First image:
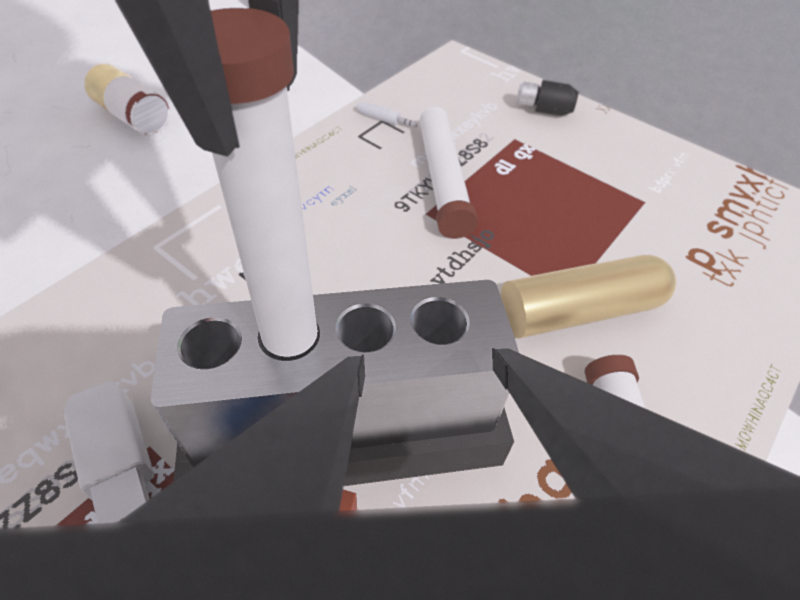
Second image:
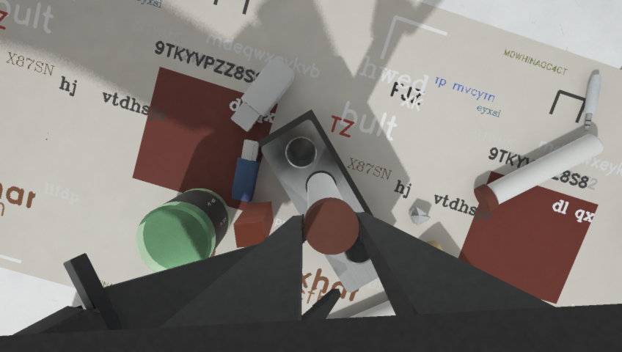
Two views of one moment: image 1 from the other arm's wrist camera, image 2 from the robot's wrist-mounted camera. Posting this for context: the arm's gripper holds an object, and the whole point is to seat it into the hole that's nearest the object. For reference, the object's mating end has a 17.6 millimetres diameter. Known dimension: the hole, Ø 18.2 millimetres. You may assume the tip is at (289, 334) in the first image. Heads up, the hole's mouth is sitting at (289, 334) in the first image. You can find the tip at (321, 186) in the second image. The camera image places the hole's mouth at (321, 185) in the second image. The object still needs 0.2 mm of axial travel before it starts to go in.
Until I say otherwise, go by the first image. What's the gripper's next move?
It's lined up and straight, so push it straight in.
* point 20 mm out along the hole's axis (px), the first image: (281, 295)
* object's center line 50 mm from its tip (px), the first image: (267, 220)
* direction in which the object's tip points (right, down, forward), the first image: [-0.04, 0.62, 0.78]
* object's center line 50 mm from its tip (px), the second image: (325, 202)
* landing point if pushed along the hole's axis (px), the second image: (321, 186)
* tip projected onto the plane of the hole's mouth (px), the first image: (289, 335)
